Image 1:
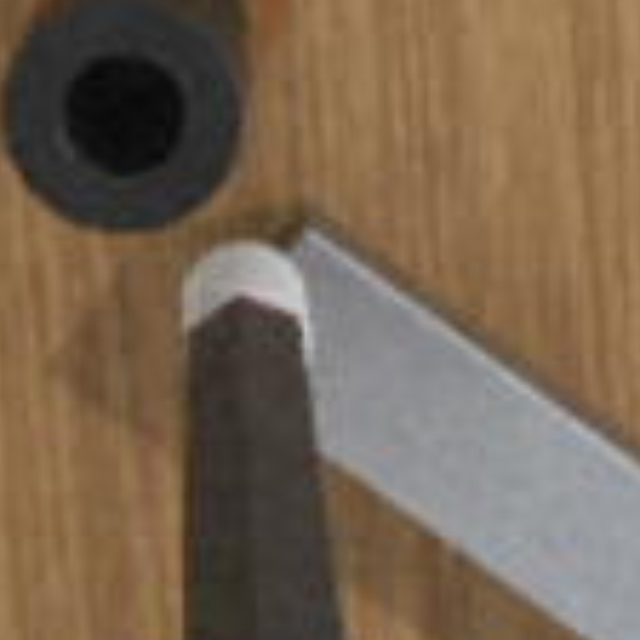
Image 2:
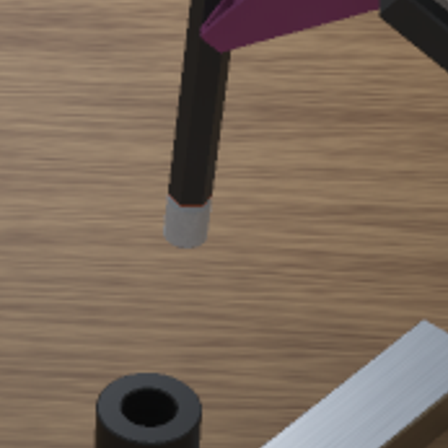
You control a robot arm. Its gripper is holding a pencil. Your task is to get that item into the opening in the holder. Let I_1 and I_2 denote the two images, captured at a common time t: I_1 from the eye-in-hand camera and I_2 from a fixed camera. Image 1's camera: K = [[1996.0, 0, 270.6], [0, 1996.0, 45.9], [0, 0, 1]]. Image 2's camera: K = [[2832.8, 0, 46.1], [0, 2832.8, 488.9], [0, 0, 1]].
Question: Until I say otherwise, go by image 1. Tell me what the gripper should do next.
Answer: Swing the pencil's tail end 2° left and 3° up in the image, pivoting on its leading end. Shift the pencil 10.8 mm left and 4.5 mm up in the image. Then push it straight in.
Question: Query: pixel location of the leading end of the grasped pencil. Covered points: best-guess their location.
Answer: (243, 295)
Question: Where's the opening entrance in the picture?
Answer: (122, 118)
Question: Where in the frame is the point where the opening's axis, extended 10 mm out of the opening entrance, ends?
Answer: (113, 146)
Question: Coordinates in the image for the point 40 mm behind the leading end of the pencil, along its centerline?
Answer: (262, 586)
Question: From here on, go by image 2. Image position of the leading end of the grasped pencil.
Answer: (184, 238)
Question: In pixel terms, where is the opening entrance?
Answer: (149, 407)
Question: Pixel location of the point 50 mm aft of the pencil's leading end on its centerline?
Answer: (212, 17)
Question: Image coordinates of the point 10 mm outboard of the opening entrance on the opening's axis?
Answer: (151, 369)
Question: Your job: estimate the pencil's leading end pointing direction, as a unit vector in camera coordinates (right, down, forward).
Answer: [-0.06, 0.73, 0.68]
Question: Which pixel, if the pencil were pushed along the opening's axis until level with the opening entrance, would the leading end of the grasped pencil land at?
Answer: (175, 372)
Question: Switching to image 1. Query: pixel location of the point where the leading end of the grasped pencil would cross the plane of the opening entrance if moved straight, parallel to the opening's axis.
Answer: (248, 169)
